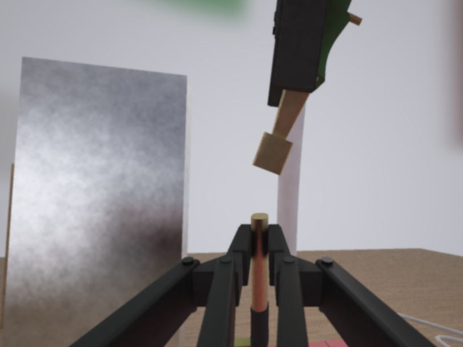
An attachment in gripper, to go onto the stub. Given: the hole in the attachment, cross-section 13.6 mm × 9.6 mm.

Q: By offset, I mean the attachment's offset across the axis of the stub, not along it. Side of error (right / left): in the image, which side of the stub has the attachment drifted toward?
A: Right

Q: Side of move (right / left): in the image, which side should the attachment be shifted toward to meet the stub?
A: Left

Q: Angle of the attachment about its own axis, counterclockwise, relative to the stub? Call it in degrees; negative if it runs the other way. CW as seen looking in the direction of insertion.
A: 10

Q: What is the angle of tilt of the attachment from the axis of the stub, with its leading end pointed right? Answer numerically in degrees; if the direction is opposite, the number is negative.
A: -21
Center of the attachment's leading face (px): (266, 168)
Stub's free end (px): (259, 215)
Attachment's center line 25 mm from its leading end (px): (283, 122)
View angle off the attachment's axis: 85 degrees
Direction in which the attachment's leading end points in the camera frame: [-0.36, 0.91, 0.21]
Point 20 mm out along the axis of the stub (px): (259, 180)
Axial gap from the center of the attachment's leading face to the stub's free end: 27.0 mm
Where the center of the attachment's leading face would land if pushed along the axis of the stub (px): (265, 216)
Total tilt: 21 degrees
